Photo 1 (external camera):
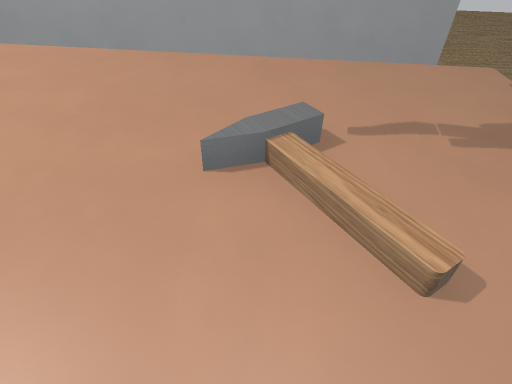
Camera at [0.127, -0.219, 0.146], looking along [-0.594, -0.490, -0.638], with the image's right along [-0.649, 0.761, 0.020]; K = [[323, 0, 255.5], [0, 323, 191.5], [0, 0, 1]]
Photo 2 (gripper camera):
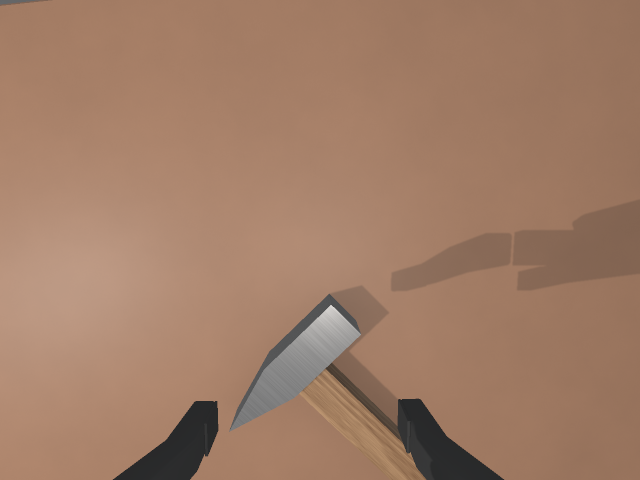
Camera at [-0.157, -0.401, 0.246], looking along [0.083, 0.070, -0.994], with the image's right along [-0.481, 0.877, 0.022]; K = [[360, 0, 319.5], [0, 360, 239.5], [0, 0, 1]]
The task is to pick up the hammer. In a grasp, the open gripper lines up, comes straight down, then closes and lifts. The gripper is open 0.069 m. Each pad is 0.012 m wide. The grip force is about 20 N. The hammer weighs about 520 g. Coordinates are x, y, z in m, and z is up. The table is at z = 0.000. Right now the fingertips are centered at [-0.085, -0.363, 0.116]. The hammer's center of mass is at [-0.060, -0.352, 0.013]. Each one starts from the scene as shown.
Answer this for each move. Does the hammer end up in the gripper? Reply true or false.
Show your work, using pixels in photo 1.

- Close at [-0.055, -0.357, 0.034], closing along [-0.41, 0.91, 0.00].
Open fingertips: [227, 108] and [314, 122]
Their height above the table: 0.034 m
Way in: clear.
Between the pads: nothing. They close 0.007 m short of it.
Answer: false

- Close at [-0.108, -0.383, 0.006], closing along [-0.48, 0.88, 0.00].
Open fingertips: [246, 110] and [317, 118]
Their height above the table: 0.006 m
Way in: clear.
Between the pads: nothing. They close 0.006 m to the side of it.
Answer: false
